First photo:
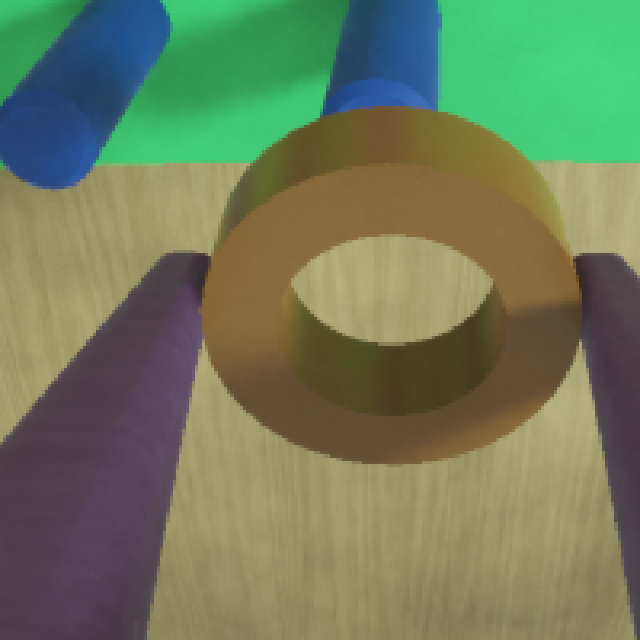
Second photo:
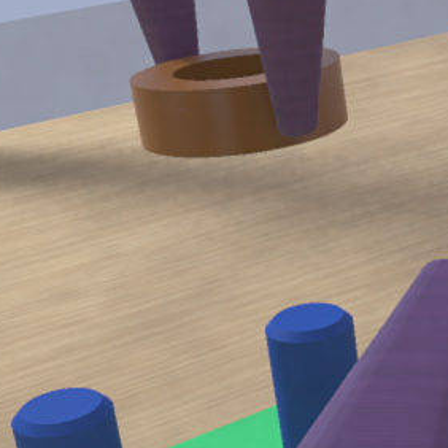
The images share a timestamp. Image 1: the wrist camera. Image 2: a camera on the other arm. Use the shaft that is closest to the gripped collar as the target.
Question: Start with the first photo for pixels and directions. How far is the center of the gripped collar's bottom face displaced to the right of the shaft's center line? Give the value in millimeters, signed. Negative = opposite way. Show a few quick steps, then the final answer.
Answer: Leading end at x=392, y=262, shaft at x=377, y=138
Gap along the axis ≈ 45.2 mm
Pushed straight on, it lands at x=405, y=106
Its miss has a component of 24.9 px to the right
Scale that way ≈ 6.02 px/mm
Offset = 24.9 / 6.02 = 4.1 mm
=> +4.1
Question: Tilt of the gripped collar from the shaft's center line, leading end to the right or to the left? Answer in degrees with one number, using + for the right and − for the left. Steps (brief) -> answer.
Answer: Leading end at x=392, y=262
10 mm back along its center line: x=391, y=310
If it were straight, that would be at x=387, y=309
The difference has a component of 4.1 px to the right
At about 8.37 px/mm, that's 4.1 / 8.37 = 0.5 mm
Its tail end leans asin(0.5 / 10) = 3° that way, so its leading end points to the left
=> -3
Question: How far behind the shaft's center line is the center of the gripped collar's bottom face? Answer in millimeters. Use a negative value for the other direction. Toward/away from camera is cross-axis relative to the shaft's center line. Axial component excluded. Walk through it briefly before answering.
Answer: The first photo: leading end at x=392, y=262, shaft at x=377, y=138
The second photo: leading end at x=246, y=130, shaft at x=308, y=316
Let g be the gap along the axis, d the offset away from the first photo's camera, and s the offset to the right in the first photo
s ≈ 4.1 mm
In the first photo it looks 15.3 mm out along the axis: 0.47 g + 0.88 d - 0.02 s = 15.3
In the second photo it looks 42.2 mm out along the axis: 0.92 g + 0.14 d + 0.36 s = 42.2
Solving: g = 45.3 mm, d = -6.7 mm
=> -6.7
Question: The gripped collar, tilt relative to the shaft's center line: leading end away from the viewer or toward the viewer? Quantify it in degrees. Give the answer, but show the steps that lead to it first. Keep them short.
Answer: Leading end at x=392, y=262
10 mm back along its center line: x=391, y=310
If it were straight, that would be at x=387, y=309
The difference has a component of 0.1 px away from the viewer
At about 6.66 px/mm, that's 0.1 / 6.66 = 0.0 mm
Its tail end leans asin(0.0 / 10) = 0° that way
=> 0 degrees
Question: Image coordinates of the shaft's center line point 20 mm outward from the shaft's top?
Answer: x=368, y=200
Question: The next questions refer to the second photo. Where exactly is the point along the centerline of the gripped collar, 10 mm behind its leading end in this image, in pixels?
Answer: x=238, y=85
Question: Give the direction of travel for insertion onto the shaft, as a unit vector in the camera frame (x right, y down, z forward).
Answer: [0.05, 0.91, 0.41]
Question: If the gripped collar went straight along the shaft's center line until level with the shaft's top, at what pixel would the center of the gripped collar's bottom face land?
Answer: x=274, y=318
